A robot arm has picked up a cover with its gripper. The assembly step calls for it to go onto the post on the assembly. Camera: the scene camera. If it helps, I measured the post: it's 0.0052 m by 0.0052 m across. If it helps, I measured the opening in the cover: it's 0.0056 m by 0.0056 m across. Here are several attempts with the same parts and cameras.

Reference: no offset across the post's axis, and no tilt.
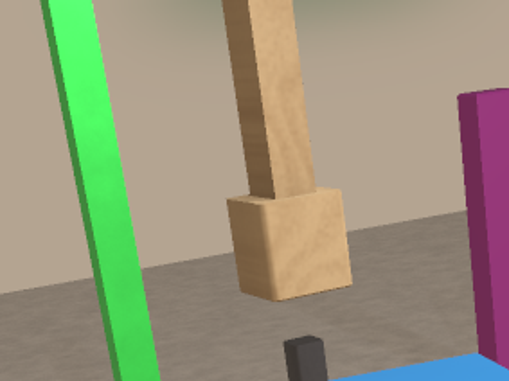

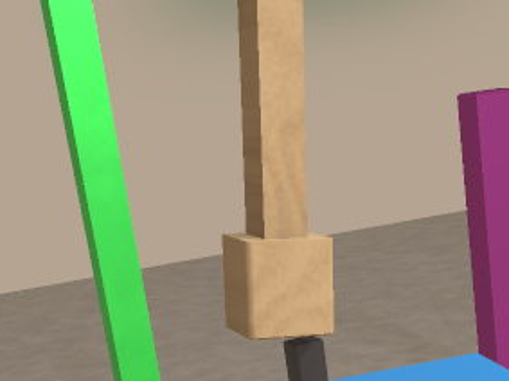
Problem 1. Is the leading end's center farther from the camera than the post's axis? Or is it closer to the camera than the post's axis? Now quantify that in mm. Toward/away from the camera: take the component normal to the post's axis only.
closer, 2.1 mm
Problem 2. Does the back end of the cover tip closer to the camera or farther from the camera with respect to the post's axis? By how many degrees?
farther, 3.0°
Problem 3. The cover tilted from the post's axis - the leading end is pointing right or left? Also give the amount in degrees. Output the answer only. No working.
left, 6.5°
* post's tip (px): (302, 340)
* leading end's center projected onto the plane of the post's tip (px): (281, 346)

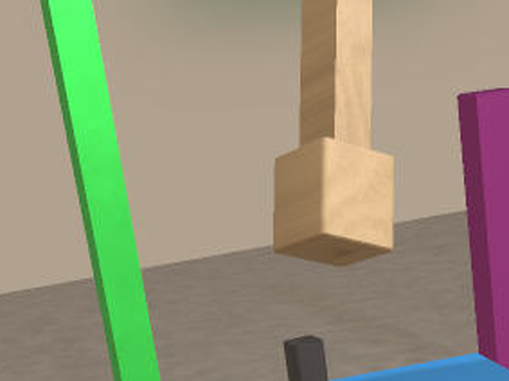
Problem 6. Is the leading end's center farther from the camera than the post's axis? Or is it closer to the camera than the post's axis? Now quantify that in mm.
closer, 2.2 mm
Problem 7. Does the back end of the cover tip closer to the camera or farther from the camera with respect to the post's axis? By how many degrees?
farther, 24.3°
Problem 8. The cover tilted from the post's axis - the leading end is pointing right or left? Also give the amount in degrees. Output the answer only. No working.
left, 8.3°
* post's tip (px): (302, 340)
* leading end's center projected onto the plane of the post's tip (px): (343, 338)

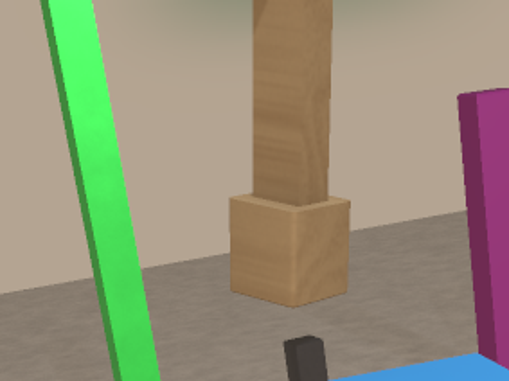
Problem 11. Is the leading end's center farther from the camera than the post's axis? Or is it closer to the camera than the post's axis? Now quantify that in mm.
farther, 2.7 mm
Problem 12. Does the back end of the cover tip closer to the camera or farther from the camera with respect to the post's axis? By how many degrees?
closer, 4.8°
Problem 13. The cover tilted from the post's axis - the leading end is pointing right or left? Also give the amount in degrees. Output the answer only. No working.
left, 8.5°
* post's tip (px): (302, 340)
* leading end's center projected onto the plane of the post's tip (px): (295, 337)
